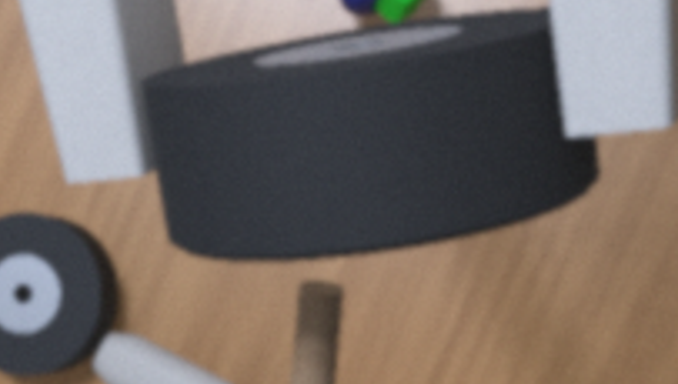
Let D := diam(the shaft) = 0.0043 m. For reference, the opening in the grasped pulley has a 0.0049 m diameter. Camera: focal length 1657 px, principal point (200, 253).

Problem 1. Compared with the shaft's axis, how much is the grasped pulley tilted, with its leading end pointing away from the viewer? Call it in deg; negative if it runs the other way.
-4

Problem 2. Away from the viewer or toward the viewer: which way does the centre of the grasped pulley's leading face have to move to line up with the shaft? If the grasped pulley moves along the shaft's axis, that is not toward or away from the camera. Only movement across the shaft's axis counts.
Away

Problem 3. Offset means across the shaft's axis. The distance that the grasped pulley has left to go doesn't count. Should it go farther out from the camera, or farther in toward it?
Farther out from the camera, 5 mm.

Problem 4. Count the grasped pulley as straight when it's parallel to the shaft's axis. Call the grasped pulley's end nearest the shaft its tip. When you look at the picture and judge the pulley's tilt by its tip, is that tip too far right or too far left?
The tip is too far right.
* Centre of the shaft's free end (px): (321, 287)
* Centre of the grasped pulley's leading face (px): (381, 209)
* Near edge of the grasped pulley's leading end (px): (376, 255)
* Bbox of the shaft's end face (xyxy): [299, 280, 344, 294]
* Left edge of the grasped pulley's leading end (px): (170, 239)
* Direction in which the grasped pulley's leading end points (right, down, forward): [0.17, 0.97, 0.19]
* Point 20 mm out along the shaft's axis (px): (340, 81)
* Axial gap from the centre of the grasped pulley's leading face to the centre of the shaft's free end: 9 mm
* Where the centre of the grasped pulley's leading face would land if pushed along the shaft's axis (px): (371, 307)
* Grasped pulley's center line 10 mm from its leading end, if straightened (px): (392, 101)
